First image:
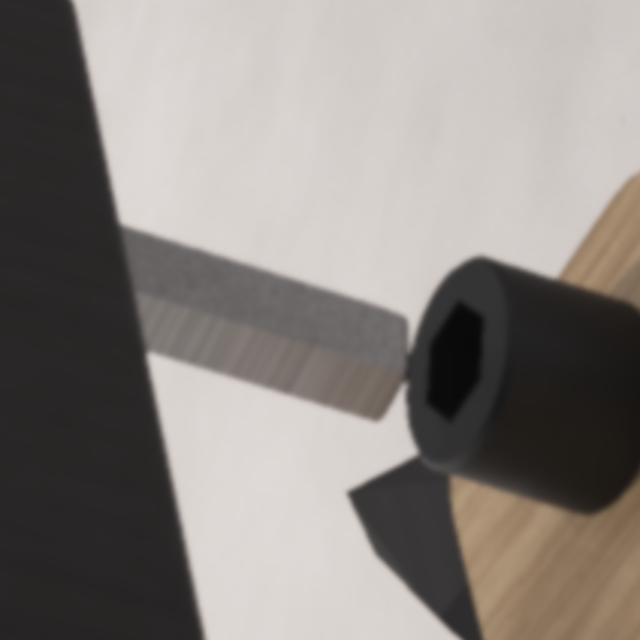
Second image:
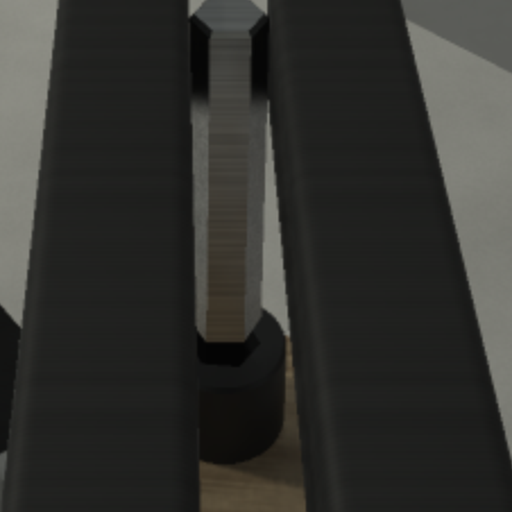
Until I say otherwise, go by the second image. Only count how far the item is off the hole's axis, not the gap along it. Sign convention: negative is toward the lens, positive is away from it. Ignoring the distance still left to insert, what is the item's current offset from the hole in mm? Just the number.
-3
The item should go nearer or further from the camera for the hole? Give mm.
Further, 3 mm.
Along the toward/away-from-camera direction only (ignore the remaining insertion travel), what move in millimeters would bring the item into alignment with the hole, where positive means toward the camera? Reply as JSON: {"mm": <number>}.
{"mm": -3}
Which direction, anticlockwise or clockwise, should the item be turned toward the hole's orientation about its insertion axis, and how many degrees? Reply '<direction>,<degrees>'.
clockwise,6
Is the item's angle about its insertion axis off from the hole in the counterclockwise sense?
Yes.
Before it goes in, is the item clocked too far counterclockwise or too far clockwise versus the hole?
counterclockwise
